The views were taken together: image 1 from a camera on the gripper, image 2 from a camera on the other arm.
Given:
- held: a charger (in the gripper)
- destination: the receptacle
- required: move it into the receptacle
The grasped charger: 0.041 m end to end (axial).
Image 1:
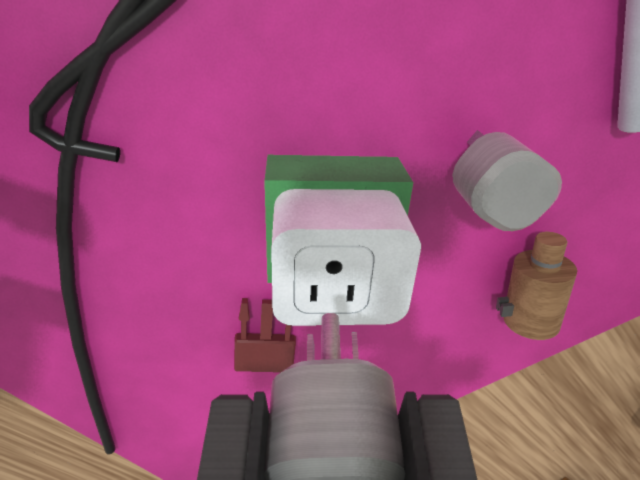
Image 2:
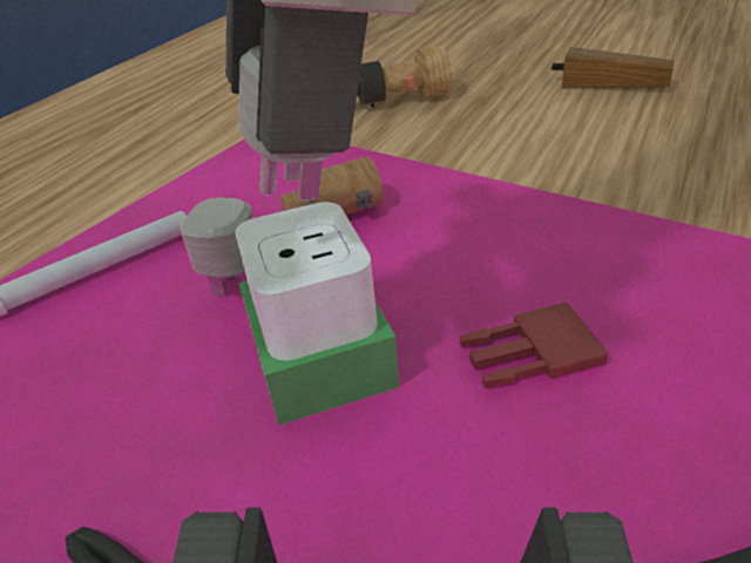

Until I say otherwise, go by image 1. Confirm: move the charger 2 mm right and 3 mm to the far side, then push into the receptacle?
Not yet. Tilt the charger's rear end 5.0° right and 12.6° to the near side, pivoting on its tip. Turn it 7.4° clockwise, as seen from its rear end. Then make that move, and slide it straight in.
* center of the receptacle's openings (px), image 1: (333, 281)
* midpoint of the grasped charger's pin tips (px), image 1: (331, 328)
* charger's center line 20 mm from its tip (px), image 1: (333, 396)
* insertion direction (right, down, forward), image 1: [-0.06, -0.53, 0.85]
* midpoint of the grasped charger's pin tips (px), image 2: (285, 190)
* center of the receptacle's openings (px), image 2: (303, 249)
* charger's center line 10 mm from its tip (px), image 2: (287, 162)
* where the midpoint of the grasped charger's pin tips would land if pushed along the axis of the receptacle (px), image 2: (297, 255)
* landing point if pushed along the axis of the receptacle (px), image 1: (325, 275)

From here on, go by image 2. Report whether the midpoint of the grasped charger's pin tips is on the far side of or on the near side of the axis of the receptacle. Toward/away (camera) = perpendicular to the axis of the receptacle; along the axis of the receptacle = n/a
near side

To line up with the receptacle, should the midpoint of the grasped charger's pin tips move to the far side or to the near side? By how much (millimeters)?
3 mm to the far side
